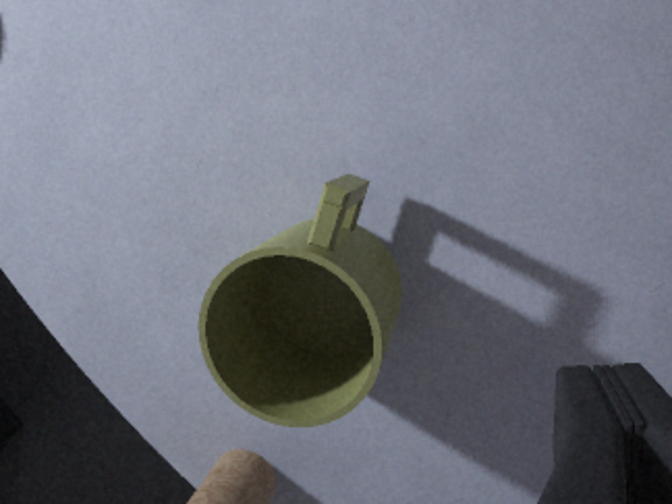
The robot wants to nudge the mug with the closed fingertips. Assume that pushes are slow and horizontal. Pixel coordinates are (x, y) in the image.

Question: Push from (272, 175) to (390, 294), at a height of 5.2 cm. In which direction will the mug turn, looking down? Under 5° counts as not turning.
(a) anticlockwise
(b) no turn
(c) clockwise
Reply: c
